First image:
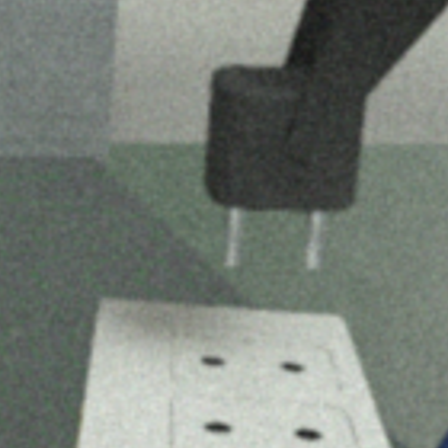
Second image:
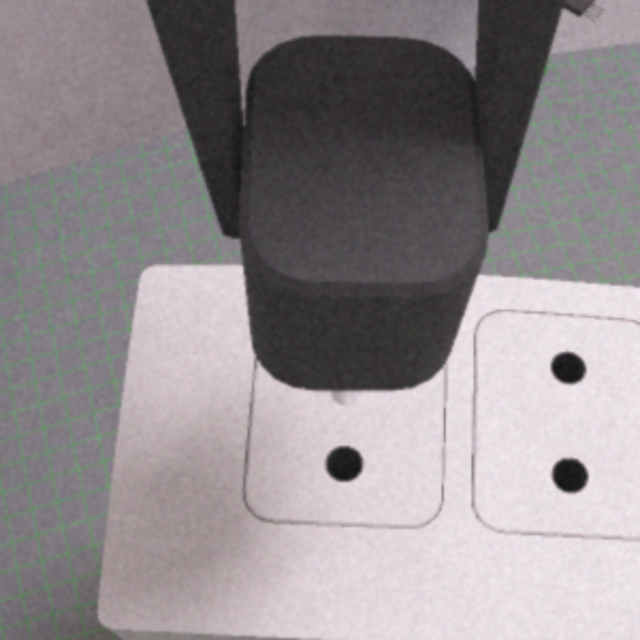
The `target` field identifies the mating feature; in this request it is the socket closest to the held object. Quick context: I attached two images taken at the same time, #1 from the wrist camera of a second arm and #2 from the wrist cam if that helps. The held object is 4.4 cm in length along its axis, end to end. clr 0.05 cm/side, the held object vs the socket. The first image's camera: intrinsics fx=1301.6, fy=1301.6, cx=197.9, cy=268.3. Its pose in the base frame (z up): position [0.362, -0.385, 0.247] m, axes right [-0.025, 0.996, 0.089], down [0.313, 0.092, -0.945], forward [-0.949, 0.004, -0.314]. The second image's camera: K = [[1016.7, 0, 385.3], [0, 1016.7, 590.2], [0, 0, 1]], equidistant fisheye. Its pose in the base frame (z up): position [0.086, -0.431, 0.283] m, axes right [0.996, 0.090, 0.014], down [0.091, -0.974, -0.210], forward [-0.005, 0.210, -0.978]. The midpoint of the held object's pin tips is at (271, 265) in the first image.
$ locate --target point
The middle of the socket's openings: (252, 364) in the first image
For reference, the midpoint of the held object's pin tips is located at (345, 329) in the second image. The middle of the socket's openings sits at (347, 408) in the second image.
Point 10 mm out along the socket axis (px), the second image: (346, 383)

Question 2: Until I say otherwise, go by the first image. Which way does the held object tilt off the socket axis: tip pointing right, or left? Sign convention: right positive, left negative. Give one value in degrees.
+1.1

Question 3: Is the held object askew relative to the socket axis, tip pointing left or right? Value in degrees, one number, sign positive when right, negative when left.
+1.1
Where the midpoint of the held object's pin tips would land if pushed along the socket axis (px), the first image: (260, 365)
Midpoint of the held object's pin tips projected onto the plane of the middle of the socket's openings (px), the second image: (348, 398)
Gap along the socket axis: 2.49 cm
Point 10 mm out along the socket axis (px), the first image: (256, 324)

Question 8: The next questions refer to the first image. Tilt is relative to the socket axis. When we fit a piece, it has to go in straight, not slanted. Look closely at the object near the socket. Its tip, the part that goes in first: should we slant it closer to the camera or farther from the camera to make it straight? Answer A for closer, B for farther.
A

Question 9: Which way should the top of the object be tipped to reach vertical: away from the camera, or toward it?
away

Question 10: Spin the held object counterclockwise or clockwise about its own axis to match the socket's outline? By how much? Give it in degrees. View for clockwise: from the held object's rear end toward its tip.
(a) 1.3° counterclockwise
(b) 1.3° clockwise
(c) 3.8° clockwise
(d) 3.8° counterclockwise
c

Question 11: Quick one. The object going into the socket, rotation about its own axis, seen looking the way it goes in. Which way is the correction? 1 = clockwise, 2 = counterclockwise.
1
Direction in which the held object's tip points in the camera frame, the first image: [-0.06, 0.92, 0.38]
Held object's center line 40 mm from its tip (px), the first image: (287, 95)
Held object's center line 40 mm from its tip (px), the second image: (361, 169)
